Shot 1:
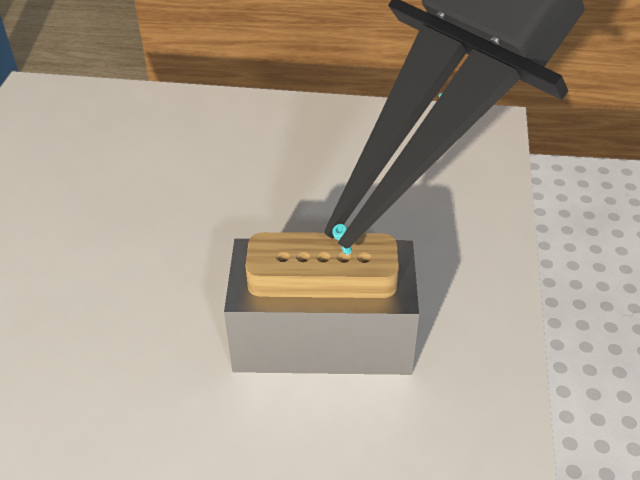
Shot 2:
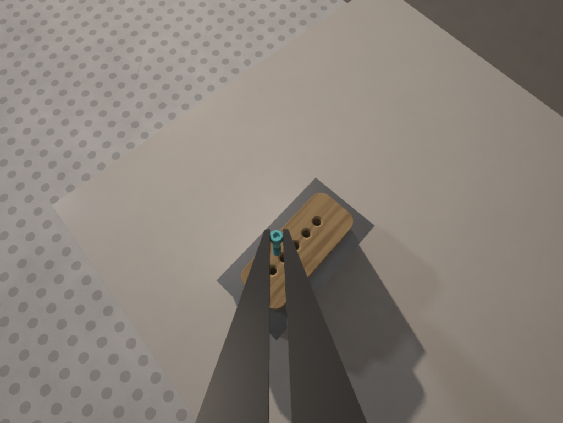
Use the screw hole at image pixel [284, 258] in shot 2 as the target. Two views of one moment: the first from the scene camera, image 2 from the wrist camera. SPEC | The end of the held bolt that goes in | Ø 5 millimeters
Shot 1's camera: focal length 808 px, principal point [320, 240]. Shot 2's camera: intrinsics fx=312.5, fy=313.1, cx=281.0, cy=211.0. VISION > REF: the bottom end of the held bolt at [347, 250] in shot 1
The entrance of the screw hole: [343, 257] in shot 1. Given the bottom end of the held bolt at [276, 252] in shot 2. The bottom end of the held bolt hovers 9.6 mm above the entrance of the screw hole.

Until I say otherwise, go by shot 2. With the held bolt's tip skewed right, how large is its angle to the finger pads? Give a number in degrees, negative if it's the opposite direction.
0
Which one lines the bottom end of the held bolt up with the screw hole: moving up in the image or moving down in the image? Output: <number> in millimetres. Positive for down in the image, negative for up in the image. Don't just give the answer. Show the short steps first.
Tip at [276, 252], screw hole at [284, 258]
Gap along the axis ≈ 9.6 mm
Pushed straight in, it lands at [277, 255]
Its miss has a component of 2.4 px up in the image
Scale that way ≈ 1.55 px/mm
Offset = 2.4 / 1.55 = 1.5 mm
Answer: 1.5
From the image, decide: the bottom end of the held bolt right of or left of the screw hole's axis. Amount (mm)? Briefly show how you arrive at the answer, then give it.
Tip at [276, 252], screw hole at [284, 258]
Gap along the axis ≈ 9.6 mm
Pushed straight in, it lands at [277, 255]
Its miss has a component of 7.0 px left
Scale that way ≈ 1.56 px/mm
Offset = 7.0 / 1.56 = 4.5 mm
Answer: Left, 4.5 mm
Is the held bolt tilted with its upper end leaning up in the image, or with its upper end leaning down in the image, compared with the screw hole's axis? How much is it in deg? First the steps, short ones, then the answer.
Tip at [276, 252]
10 mm back along its center line: [276, 244]
If it were straight, that would be at [276, 249]
The difference has a component of 5.1 px up in the image
At about 1.69 px/mm, that's 5.1 / 1.69 = 3.0 mm
Its upper end leans asin(3.0 / 10) = 17° that way, so its tip points down in the image
Answer: Up, 17°
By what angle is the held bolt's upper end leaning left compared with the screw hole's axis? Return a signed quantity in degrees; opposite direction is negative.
0
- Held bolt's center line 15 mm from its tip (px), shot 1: [341, 234]
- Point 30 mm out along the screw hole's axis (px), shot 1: [344, 216]
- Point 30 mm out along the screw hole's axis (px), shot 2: [284, 248]
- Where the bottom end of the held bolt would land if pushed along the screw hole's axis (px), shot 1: [347, 263]
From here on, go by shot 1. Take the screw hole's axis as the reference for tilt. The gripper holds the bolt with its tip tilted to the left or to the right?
The tip is tilted to the right.
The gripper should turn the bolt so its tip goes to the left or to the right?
So the tip goes to the left.
